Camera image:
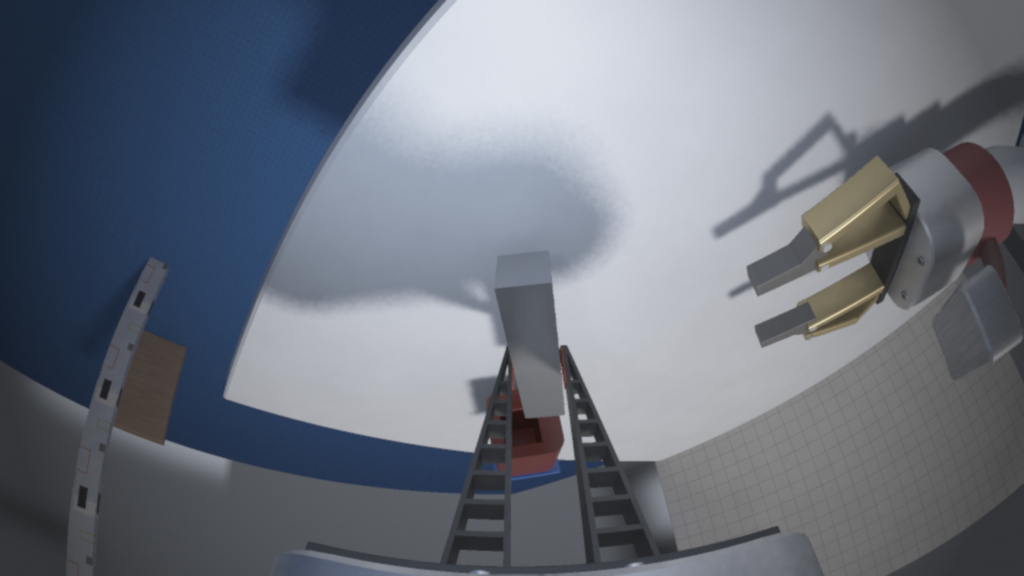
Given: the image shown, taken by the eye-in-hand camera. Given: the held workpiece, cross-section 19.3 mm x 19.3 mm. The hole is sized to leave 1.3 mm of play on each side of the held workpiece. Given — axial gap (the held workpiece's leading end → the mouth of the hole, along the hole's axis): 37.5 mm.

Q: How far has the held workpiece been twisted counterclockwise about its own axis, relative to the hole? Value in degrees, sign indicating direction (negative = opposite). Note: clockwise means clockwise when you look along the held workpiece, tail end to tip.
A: -9
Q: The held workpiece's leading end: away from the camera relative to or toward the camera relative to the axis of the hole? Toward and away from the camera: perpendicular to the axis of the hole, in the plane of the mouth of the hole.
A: away
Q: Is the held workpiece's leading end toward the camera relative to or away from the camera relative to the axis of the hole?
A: away
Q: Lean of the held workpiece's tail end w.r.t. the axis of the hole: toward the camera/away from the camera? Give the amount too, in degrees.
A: 11 degrees away
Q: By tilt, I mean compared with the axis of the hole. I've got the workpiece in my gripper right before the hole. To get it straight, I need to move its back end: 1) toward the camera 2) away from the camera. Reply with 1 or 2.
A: 1
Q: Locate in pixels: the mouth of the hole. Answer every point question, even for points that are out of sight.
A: (520, 426)
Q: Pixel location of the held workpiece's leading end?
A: (544, 400)
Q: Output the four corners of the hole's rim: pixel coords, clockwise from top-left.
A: (499, 412), (536, 407), (542, 441), (504, 446)
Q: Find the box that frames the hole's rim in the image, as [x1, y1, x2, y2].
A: [499, 407, 542, 446]
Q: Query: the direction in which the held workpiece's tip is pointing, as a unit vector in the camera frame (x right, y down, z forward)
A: [0.15, 0.77, 0.62]
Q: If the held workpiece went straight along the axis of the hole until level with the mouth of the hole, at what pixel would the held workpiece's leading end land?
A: (540, 423)
